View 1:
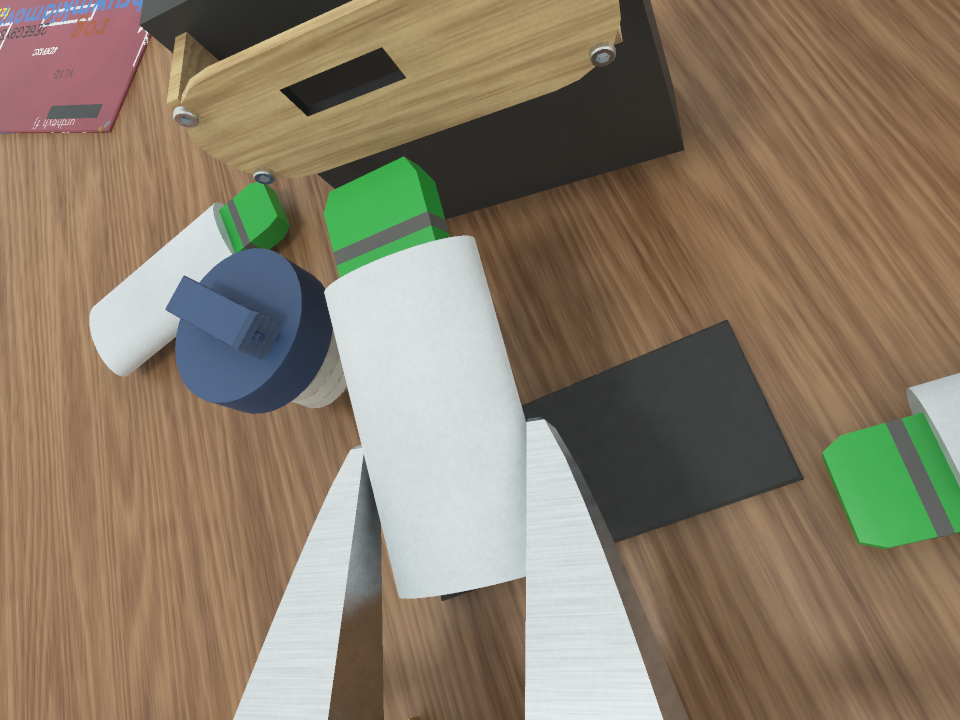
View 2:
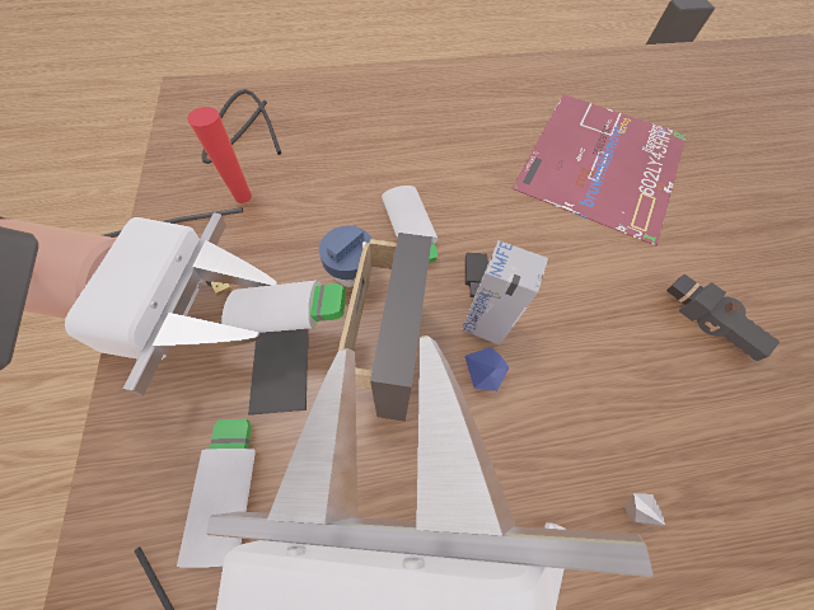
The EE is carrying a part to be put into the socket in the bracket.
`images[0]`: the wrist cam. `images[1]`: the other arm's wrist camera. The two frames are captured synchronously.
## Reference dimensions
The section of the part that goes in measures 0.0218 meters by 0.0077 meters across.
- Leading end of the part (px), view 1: [374, 178]
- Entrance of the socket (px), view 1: [342, 84]
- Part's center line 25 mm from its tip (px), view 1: [405, 297]
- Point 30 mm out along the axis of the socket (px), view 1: [338, 227]
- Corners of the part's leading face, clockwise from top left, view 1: [329, 191], [403, 156], [419, 165], [347, 199]
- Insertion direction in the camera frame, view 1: [-0.05, -0.94, 0.33]
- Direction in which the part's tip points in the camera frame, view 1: [-0.26, -0.96, 0.13]
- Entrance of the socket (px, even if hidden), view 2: [356, 295]
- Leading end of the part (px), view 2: [343, 300]
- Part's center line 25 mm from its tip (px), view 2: [306, 304]
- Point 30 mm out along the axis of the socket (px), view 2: [305, 288]
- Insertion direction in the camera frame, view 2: [0.99, 0.14, -0.04]
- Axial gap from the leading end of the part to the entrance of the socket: 10.1 mm
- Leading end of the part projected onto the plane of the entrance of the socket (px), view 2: [359, 303]
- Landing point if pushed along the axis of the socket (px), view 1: [374, 136]
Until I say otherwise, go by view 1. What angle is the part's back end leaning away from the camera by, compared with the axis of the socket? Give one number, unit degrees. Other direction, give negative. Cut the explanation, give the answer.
9
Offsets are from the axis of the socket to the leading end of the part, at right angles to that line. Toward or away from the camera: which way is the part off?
Away from the camera
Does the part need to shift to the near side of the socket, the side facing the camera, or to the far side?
near
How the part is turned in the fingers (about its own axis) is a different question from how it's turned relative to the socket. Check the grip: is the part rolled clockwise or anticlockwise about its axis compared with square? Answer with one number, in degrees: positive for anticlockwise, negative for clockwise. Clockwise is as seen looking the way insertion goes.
-1
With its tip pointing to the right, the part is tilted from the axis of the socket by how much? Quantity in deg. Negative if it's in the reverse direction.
-15
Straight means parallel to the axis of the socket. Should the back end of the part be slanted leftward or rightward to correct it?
It should be slanted leftward.
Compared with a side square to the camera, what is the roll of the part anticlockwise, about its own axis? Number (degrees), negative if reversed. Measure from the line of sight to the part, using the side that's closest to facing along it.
27
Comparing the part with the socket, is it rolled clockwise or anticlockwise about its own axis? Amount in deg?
1° anticlockwise
